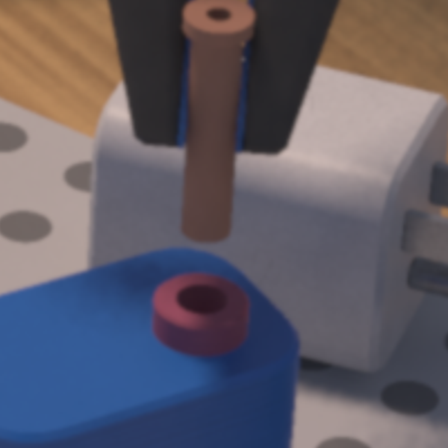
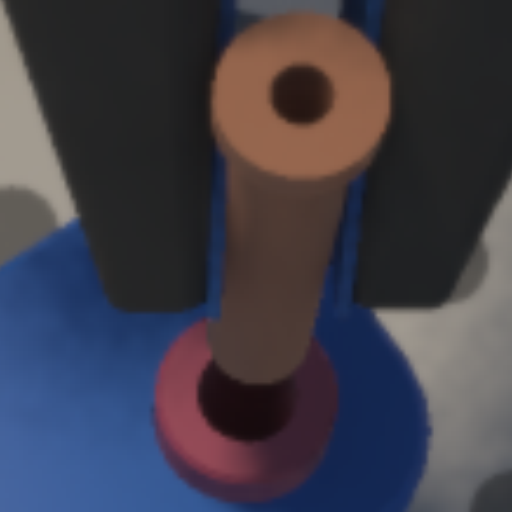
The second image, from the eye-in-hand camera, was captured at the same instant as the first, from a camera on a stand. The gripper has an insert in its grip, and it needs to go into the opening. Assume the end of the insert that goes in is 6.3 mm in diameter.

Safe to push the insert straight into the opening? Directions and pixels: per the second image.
Yes. It's lined up and straight, so guide it straight in.
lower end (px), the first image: [205, 229]
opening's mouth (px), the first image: [201, 299]
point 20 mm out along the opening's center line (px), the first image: [210, 165]
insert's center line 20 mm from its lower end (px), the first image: [214, 92]
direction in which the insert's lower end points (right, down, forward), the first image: [-0.06, 0.79, 0.61]
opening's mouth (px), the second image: [247, 393]
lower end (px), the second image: [258, 335]
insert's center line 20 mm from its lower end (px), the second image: [284, 193]
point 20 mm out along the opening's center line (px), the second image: [270, 274]
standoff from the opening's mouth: 10.6 mm
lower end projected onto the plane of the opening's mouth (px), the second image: [246, 394]
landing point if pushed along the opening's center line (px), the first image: [201, 299]
